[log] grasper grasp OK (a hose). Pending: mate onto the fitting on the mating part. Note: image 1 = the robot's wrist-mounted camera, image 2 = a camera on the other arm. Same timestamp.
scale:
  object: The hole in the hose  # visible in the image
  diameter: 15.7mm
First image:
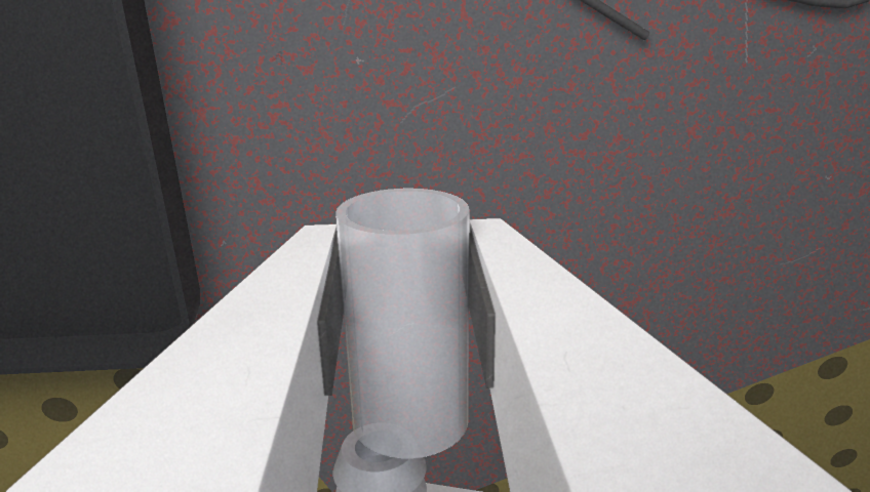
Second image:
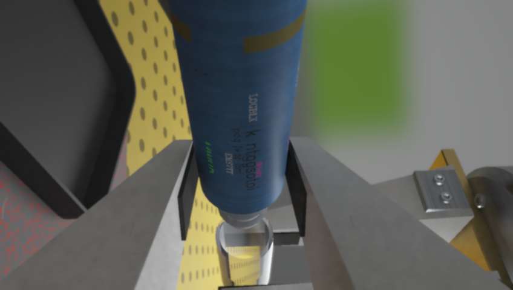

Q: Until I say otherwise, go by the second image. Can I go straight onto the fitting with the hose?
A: No. Move the hose 5.4 mm further from the camera. Then guide it straight on.
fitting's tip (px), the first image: (378, 446)
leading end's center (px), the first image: (410, 420)
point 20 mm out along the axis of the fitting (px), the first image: (371, 339)
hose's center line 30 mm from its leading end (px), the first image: (404, 247)
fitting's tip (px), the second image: (242, 211)
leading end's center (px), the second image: (244, 234)
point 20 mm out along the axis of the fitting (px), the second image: (243, 238)
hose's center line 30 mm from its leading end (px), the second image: (245, 269)
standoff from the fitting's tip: 5.0 mm
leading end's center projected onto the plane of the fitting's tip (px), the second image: (244, 227)
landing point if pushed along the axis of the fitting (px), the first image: (411, 445)
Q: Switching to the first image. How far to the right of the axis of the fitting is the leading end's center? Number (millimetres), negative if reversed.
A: +5.4
